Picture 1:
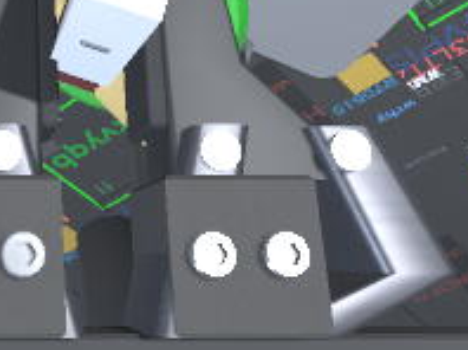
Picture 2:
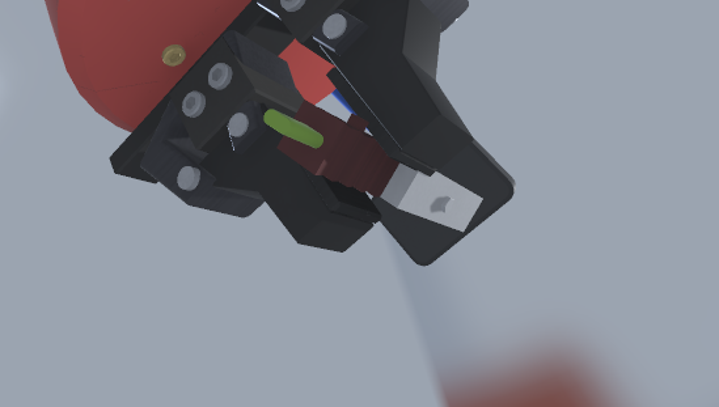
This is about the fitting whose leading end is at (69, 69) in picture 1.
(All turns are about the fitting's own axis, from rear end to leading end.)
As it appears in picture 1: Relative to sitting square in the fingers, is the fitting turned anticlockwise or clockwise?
clockwise
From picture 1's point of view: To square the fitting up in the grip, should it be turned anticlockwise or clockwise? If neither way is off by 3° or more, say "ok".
anticlockwise
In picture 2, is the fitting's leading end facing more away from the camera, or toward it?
toward
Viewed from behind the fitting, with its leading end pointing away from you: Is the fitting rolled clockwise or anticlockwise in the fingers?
clockwise
